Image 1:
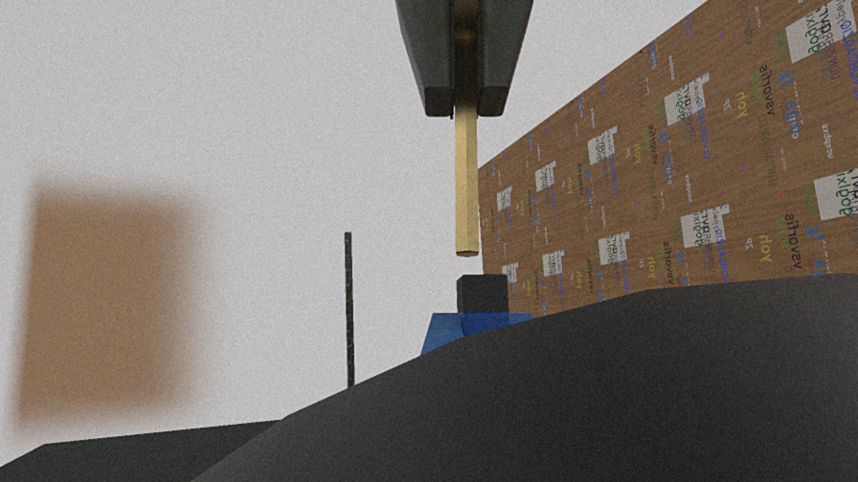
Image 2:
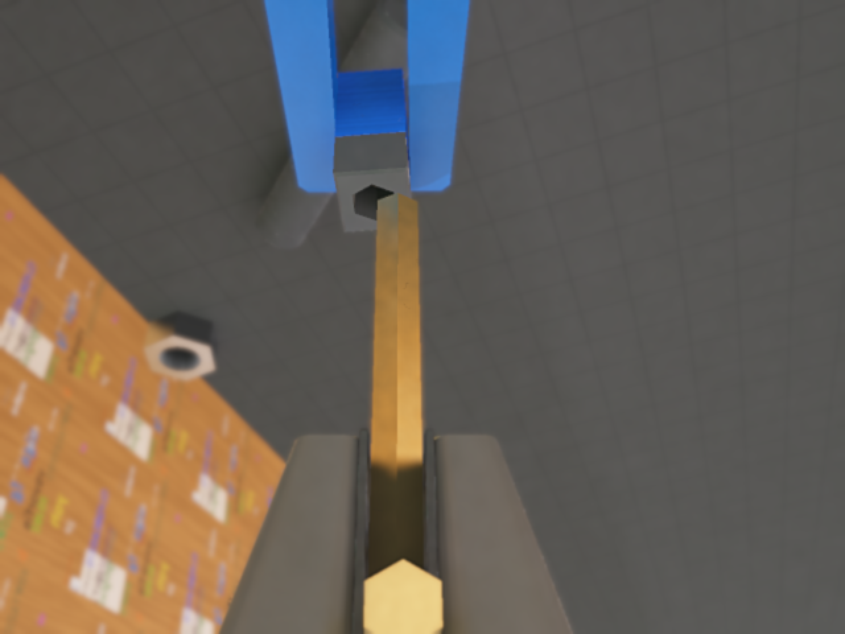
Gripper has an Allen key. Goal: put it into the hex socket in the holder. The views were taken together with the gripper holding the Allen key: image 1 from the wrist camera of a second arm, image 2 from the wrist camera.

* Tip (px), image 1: [467, 254]
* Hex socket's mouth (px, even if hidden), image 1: [480, 276]
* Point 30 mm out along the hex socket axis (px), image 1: [475, 149]
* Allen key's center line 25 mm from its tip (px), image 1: [465, 150]
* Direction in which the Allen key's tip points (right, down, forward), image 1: [-0.01, 0.97, -0.24]
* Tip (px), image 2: [397, 207]
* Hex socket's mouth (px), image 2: [374, 202]
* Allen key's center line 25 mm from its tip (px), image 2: [396, 371]
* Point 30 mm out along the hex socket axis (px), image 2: [374, 382]
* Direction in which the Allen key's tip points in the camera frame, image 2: [-0.02, -0.81, 0.59]
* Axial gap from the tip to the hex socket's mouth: 0.0045 m
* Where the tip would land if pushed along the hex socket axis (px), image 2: [396, 184]
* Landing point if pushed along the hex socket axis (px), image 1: [467, 275]
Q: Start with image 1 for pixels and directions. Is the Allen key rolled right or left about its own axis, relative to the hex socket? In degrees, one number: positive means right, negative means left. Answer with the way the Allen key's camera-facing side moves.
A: -6
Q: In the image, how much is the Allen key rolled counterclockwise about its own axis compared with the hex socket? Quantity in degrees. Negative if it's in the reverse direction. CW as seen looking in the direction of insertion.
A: -6
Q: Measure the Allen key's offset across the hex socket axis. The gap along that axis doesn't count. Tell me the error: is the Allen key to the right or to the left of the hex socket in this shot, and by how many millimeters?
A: To the left, 2.8 millimeters
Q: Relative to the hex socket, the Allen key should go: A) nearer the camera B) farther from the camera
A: B
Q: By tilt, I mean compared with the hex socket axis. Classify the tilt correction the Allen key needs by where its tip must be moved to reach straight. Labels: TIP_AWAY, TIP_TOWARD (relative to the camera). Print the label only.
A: TIP_AWAY
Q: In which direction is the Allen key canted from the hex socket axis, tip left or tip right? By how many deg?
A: 1° left
